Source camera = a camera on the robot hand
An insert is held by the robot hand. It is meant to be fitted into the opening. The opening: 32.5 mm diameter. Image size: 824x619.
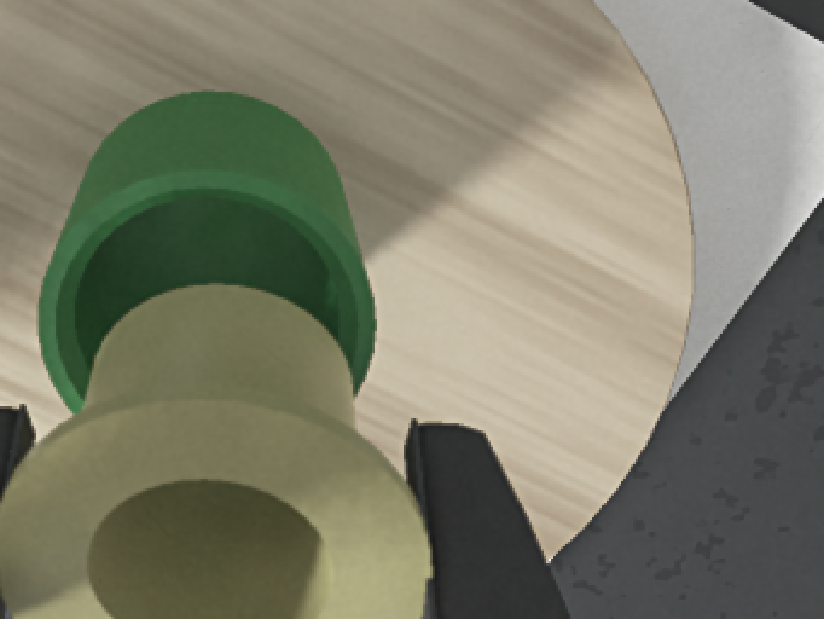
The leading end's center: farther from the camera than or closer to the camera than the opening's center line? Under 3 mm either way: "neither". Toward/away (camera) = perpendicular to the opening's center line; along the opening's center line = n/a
farther
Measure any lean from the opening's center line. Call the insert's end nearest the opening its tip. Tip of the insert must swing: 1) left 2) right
1
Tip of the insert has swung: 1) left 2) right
2
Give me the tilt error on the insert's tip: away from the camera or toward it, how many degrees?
Toward the camera, 8°
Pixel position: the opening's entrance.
(206, 329)
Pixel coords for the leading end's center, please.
(221, 393)
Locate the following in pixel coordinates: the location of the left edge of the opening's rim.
(71, 323)
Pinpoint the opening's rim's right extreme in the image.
(341, 334)
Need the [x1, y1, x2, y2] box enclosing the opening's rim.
[72, 204, 340, 445]
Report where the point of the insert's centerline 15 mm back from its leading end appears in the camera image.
(214, 495)
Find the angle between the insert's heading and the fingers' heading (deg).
24
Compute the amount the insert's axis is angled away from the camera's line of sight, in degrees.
42
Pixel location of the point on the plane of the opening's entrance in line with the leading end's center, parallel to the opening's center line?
(221, 374)
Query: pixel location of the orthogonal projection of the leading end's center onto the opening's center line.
(205, 346)
